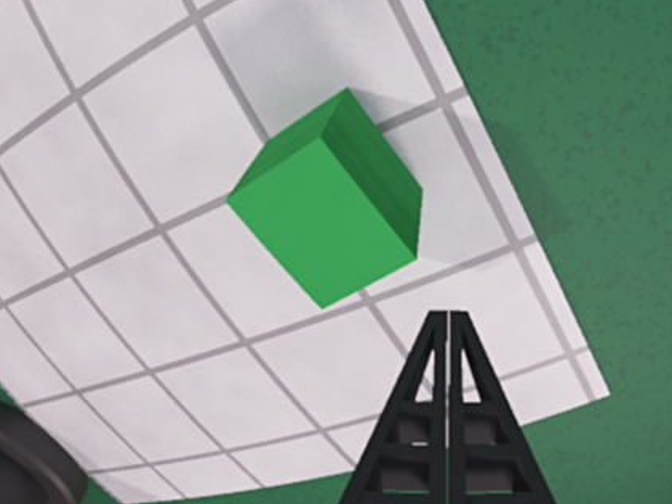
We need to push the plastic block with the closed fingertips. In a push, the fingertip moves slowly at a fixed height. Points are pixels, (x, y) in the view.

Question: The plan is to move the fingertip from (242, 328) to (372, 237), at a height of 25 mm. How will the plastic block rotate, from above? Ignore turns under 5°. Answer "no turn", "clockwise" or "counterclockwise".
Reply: counterclockwise
